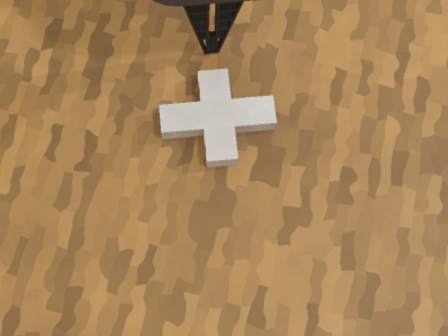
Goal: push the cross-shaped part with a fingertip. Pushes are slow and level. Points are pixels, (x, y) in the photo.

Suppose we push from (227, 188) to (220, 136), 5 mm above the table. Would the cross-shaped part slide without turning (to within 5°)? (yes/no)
yes
